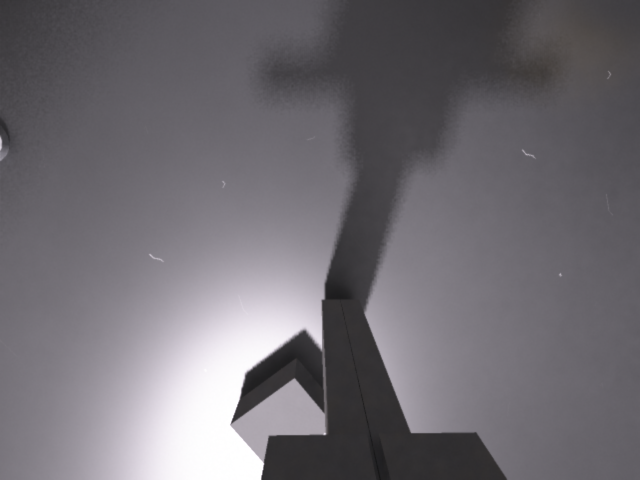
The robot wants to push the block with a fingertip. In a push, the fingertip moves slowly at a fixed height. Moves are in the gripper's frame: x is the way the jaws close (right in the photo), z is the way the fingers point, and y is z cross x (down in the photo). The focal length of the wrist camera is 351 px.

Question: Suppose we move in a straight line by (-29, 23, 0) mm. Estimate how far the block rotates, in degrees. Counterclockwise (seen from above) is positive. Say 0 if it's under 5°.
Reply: 40

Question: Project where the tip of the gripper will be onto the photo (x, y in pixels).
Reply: (274, 372)
